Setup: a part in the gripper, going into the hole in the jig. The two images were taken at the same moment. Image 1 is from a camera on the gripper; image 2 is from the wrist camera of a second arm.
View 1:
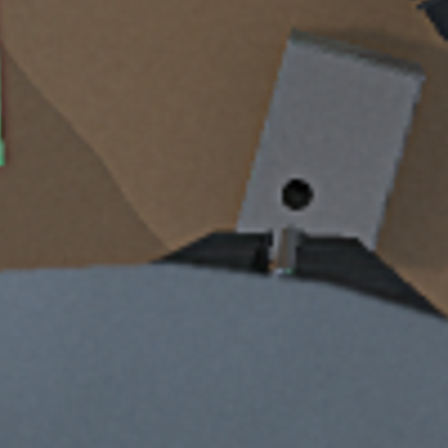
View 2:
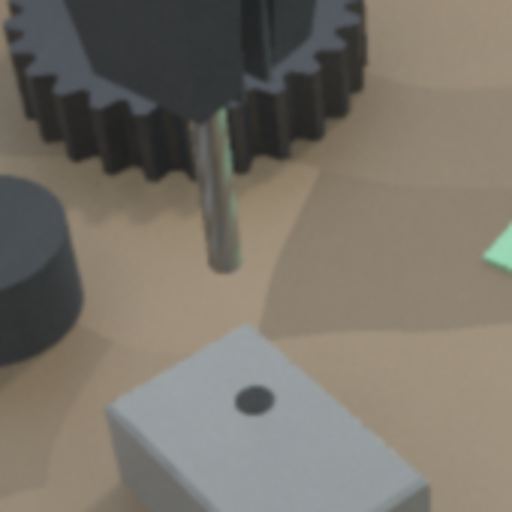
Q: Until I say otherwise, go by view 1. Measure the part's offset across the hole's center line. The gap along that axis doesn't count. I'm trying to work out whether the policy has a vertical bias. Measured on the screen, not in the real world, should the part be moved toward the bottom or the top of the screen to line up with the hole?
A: Top
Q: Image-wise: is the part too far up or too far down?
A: Too far down
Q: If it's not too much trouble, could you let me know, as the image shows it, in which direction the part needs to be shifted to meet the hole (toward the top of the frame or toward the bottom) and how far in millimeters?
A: Toward the top of the frame, 2 mm
